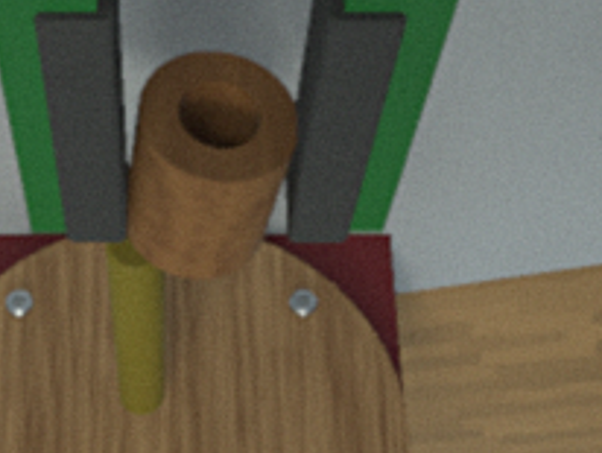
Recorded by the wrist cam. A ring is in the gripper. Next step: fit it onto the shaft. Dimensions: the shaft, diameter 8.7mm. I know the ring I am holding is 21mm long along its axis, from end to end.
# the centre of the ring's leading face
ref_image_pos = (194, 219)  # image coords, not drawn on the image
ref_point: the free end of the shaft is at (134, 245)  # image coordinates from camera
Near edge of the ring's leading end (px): (195, 280)
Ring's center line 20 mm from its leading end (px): (217, 122)
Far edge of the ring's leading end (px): (192, 160)
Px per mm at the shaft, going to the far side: 5.9
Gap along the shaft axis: 6.5 mm
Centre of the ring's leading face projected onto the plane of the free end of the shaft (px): (193, 244)

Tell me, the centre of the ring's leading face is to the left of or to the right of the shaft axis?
Right

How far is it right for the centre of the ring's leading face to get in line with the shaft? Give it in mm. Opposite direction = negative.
-8.6

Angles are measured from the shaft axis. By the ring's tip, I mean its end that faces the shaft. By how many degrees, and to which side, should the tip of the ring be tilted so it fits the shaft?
7.2° to the right

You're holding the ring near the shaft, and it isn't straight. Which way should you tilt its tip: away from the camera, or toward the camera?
away

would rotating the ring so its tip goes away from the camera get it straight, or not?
yes

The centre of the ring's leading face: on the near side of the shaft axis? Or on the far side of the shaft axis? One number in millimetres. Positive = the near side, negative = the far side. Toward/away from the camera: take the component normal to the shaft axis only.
-0.2

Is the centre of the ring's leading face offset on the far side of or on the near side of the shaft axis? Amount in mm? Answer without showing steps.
Far side, 0.2 mm
